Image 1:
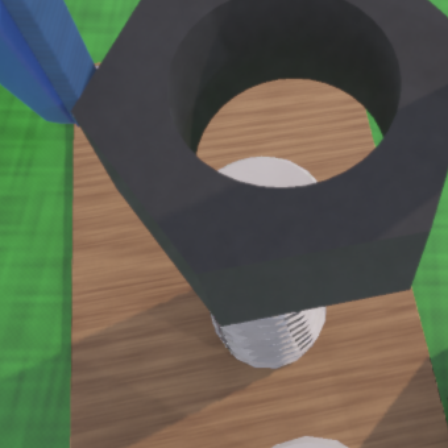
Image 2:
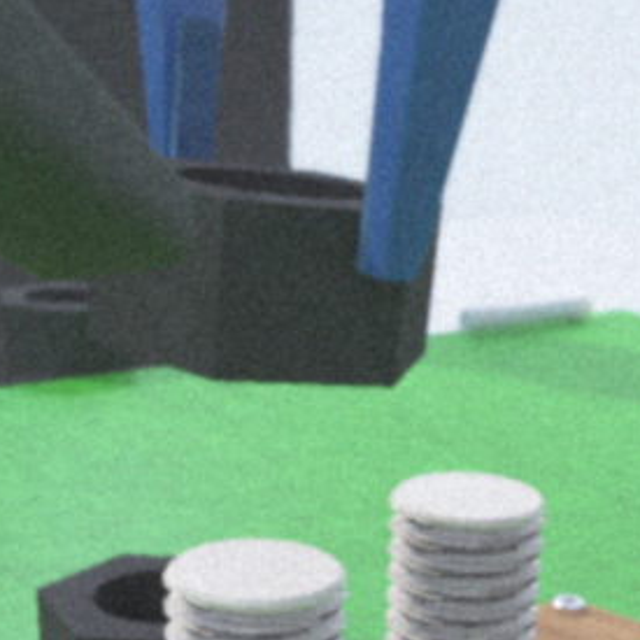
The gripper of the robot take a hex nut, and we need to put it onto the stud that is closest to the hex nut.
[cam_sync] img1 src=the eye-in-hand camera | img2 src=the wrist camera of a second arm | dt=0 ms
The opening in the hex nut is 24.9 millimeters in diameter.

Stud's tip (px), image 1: (259, 216)
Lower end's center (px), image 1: (292, 160)
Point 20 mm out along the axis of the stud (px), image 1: (252, 155)
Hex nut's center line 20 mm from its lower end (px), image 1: (285, 80)
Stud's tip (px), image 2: (256, 568)
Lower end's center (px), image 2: (262, 348)
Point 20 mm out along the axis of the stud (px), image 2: (257, 417)
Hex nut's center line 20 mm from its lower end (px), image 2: (275, 186)
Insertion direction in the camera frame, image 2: [-0.06, 0.91, 0.40]
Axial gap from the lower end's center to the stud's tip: 27.0 mm
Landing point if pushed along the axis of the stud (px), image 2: (261, 548)
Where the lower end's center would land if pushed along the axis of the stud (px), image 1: (294, 244)

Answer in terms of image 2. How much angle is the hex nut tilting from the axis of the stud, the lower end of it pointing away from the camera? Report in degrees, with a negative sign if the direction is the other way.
-1

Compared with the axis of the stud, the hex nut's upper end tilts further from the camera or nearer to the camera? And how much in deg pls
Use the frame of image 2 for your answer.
Further, 1°

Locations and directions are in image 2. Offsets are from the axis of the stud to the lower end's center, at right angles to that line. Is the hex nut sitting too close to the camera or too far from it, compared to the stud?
Too far

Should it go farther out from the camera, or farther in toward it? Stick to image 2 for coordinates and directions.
Farther in toward the camera, 7.4 mm.

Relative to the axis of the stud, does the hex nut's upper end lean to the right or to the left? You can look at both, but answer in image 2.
Right

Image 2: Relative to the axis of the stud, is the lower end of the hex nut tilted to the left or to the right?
Left
